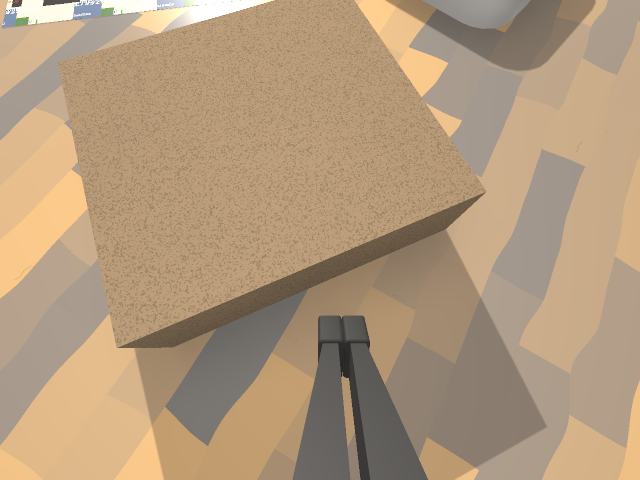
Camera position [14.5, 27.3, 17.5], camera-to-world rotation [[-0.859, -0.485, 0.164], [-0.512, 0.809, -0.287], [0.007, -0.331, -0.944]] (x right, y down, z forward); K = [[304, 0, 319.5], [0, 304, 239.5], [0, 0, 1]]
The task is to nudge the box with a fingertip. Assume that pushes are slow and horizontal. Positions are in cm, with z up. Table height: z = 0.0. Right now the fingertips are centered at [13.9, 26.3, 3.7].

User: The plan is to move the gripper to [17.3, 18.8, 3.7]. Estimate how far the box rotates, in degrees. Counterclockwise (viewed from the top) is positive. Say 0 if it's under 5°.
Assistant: 20
